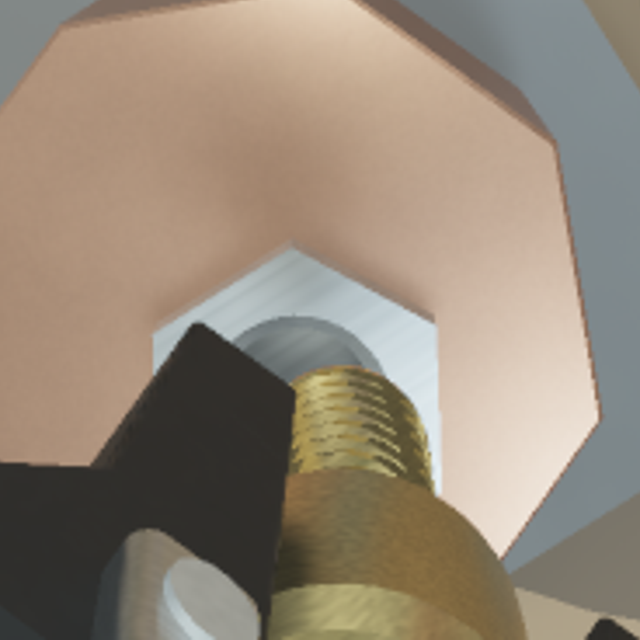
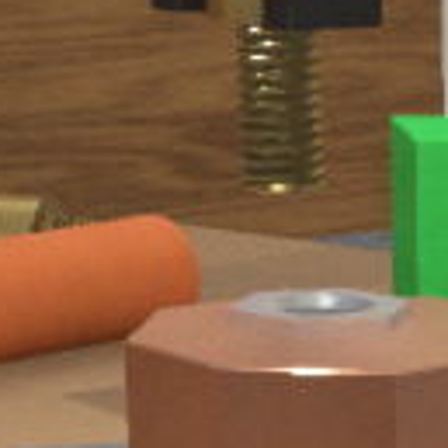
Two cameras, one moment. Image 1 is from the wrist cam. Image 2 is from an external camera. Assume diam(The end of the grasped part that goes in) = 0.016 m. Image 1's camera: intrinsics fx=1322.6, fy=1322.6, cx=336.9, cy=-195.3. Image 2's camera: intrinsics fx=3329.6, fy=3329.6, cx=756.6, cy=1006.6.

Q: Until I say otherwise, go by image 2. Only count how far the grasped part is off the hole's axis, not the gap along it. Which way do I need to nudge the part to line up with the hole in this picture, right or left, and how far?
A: Right, 6.5 mm

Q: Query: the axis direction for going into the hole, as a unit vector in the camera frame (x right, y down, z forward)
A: [-0.03, 0.93, 0.38]

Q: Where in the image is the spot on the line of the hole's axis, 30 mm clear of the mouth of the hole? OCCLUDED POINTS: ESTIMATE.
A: (317, 138)

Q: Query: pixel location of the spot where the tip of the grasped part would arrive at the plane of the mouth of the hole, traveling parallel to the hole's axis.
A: (285, 308)

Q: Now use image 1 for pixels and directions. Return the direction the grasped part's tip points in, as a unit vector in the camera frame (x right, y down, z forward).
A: [0.01, 0.03, 1.00]

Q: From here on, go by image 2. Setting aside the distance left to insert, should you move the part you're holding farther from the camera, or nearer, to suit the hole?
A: Farther

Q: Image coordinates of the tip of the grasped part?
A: (282, 187)

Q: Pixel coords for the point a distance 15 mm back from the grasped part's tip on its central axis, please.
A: (279, 102)

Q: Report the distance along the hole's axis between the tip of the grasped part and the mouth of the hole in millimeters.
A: 21.9 mm

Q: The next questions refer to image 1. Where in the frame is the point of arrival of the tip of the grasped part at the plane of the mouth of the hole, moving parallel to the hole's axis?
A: (342, 354)

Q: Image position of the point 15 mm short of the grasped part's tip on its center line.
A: (341, 540)

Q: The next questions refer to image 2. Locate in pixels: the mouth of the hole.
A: (321, 304)

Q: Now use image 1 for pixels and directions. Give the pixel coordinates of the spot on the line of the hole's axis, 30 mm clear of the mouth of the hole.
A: (283, 570)

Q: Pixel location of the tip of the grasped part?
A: (341, 450)

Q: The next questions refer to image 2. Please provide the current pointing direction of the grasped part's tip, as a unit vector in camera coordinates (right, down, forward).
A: [-0.03, 0.93, 0.38]

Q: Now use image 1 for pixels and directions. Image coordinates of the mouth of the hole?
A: (296, 413)
